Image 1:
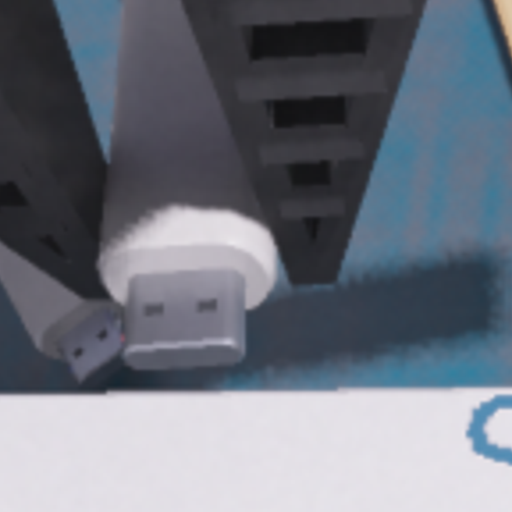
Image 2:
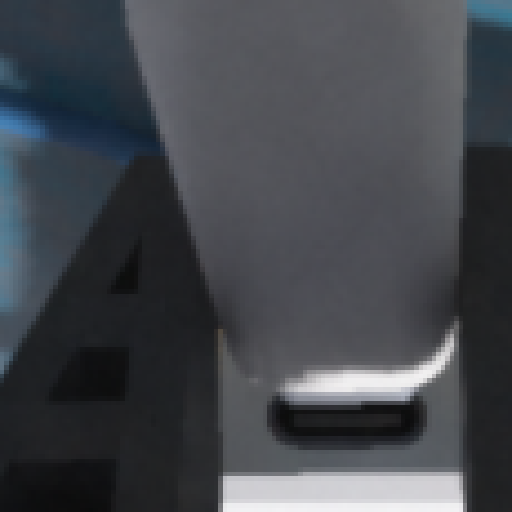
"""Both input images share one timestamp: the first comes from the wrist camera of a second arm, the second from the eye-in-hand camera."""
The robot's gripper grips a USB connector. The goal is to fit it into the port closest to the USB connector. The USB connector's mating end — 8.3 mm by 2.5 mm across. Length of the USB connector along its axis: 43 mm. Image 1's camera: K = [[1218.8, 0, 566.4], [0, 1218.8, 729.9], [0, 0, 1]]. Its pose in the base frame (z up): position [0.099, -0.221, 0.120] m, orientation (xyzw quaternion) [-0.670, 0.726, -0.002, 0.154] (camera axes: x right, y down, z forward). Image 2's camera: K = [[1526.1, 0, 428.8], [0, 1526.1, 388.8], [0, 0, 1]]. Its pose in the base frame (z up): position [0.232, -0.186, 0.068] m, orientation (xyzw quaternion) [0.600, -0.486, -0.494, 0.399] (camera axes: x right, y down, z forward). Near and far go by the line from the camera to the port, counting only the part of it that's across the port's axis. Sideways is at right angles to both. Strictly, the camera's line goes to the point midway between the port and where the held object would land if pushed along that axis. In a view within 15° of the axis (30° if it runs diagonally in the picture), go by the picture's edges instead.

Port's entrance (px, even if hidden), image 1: (176, 428)
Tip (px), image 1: (183, 357)
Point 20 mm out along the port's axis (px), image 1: (205, 204)
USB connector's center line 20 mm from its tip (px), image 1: (194, 151)
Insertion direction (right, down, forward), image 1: [0.02, 0.92, -0.38]
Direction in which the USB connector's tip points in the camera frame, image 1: [0.09, 0.91, -0.41]
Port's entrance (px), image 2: (347, 416)
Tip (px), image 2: (347, 383)
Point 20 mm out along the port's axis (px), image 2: (357, 282)
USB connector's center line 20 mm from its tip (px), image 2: (326, 218)
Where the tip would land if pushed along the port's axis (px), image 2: (345, 417)
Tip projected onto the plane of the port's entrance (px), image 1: (174, 428)

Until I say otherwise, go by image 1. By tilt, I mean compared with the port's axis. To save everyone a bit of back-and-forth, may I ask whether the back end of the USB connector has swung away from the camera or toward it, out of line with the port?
Away

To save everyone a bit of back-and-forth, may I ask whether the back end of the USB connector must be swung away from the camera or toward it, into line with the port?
Toward

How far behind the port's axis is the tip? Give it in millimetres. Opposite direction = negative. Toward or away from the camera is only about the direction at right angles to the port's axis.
0.0

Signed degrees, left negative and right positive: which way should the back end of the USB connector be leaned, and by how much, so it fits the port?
+3°

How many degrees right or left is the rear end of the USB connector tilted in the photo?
3° left.
